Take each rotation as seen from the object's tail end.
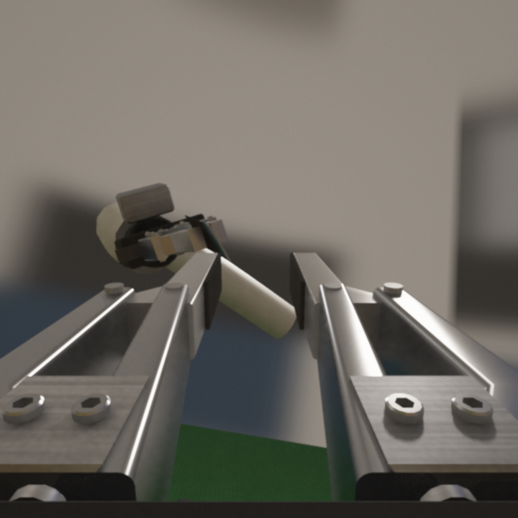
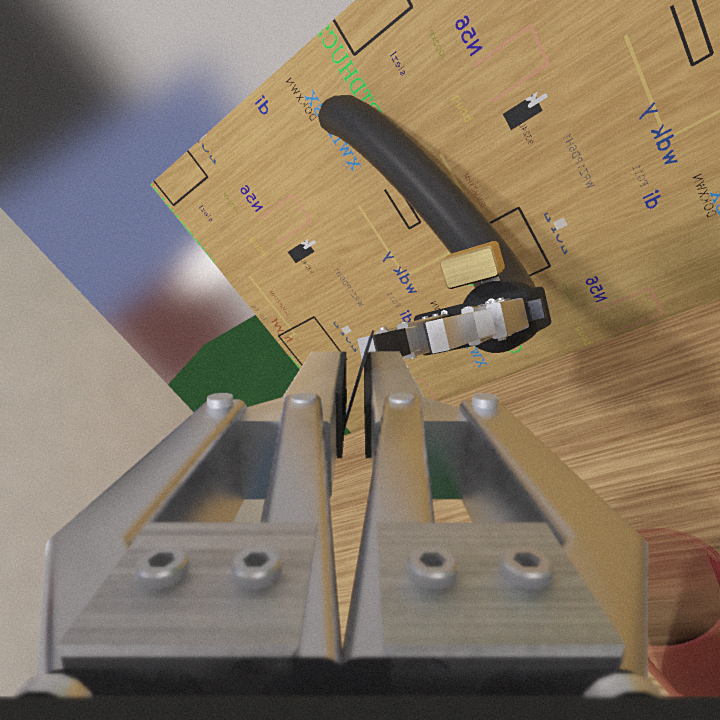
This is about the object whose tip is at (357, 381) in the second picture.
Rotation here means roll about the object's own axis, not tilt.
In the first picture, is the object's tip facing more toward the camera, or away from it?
Toward

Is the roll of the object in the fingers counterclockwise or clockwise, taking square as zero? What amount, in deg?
Clockwise, 16.7°

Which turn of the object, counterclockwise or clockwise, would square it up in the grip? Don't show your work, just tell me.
Counterclockwise
